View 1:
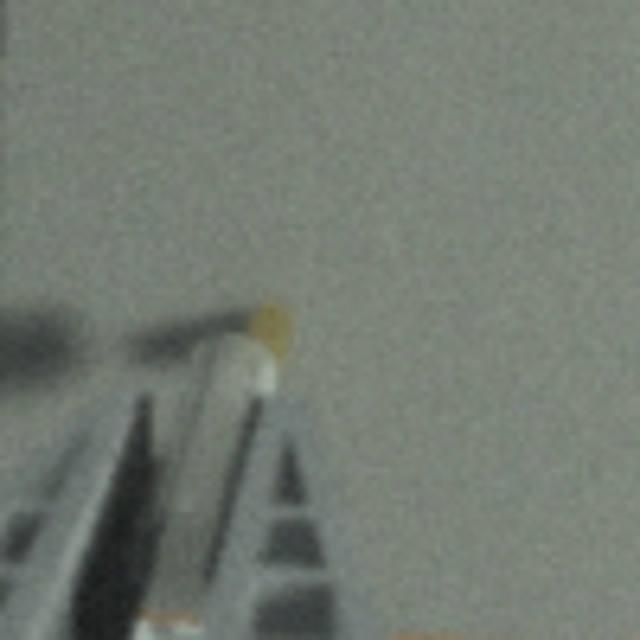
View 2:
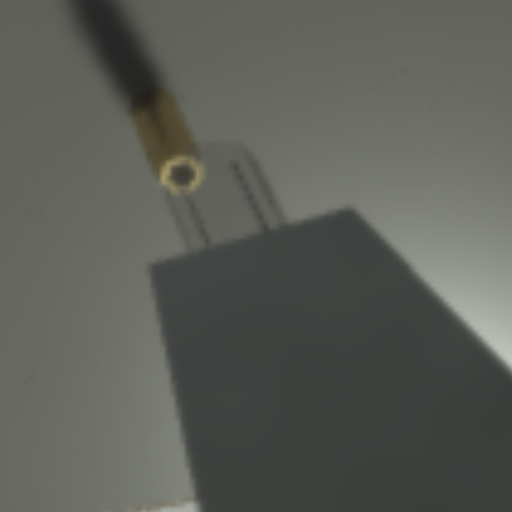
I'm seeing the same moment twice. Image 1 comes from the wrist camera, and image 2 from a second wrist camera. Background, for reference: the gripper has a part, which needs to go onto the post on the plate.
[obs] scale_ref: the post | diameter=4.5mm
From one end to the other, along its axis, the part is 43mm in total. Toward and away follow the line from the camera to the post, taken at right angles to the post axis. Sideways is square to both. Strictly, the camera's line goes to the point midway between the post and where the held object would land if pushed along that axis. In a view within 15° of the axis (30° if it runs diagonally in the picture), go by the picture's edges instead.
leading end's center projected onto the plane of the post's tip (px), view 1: (237, 350)
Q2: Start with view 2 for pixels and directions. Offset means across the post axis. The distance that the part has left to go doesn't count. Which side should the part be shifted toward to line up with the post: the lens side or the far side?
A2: the far side
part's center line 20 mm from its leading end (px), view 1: (210, 453)
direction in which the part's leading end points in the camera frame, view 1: [0.00, -0.38, 0.93]
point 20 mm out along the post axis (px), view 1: (242, 444)
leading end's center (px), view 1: (231, 373)
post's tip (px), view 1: (260, 368)
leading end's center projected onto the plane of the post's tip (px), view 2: (197, 148)
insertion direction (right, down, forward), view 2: [0.00, -0.44, 0.90]
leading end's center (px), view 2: (212, 183)
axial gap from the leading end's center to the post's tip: 6.8 mm
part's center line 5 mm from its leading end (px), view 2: (225, 210)
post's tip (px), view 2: (181, 175)
